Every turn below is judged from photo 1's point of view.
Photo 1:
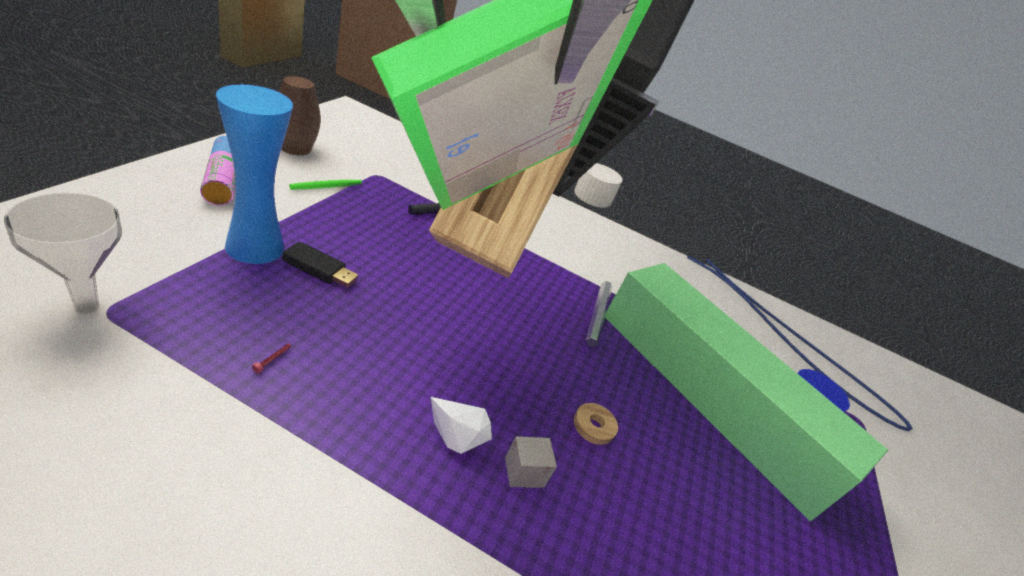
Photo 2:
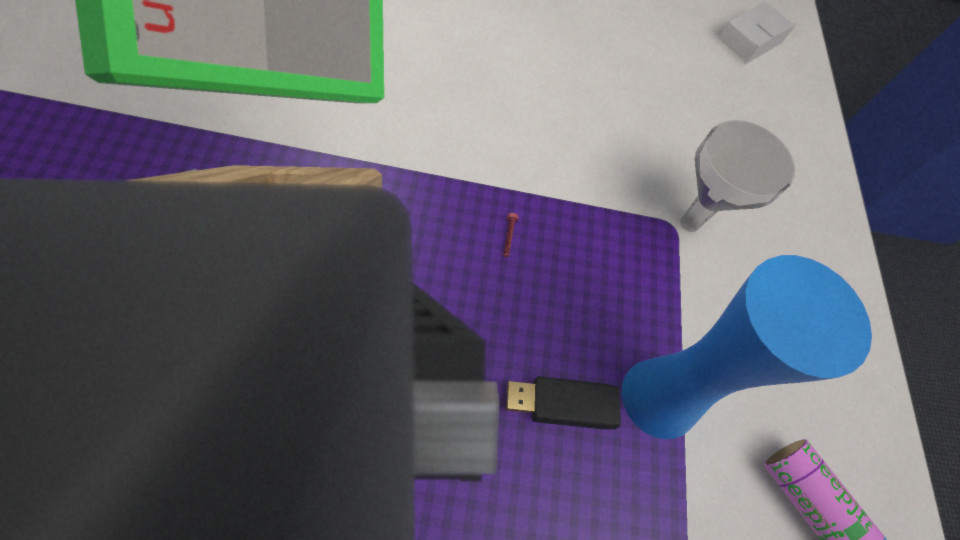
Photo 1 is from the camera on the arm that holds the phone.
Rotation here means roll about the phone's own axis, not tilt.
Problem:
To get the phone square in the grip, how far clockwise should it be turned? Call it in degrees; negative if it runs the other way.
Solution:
30
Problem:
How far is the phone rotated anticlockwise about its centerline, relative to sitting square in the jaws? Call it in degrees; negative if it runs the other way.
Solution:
30
